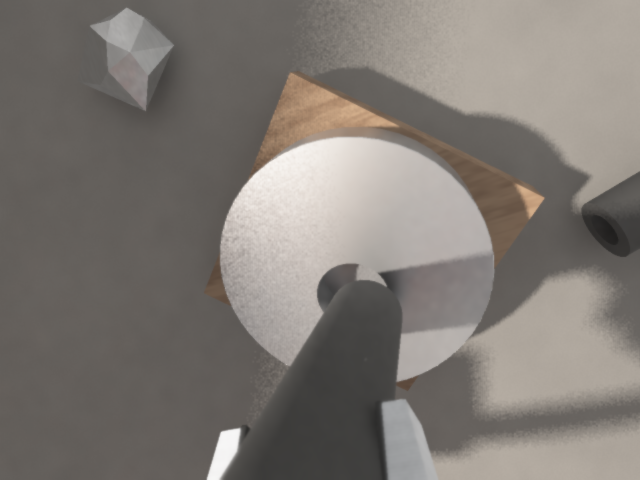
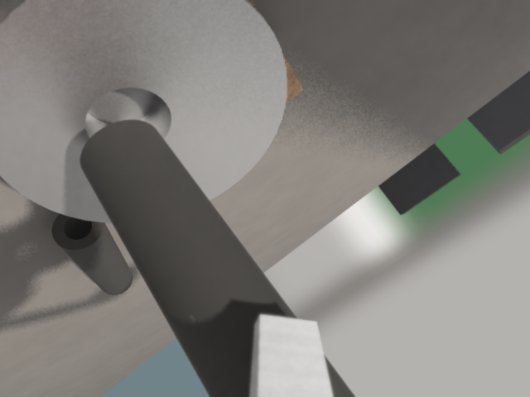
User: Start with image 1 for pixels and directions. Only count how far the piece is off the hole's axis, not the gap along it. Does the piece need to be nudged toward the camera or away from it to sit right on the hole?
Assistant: Toward it
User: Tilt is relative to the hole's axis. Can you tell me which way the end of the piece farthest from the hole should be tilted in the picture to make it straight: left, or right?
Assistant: Right
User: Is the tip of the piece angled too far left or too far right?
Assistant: Too far right
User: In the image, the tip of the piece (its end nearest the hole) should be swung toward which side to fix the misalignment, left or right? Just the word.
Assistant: left
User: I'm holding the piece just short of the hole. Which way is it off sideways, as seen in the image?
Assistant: Right.
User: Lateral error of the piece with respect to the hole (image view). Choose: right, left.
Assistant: Right
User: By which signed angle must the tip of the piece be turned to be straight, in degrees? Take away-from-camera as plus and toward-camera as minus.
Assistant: -12°
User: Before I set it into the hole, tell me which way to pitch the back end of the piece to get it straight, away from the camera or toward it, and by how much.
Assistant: Away from the camera by 12°
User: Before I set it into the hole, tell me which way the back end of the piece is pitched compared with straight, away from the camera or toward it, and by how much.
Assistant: Toward the camera by 12°
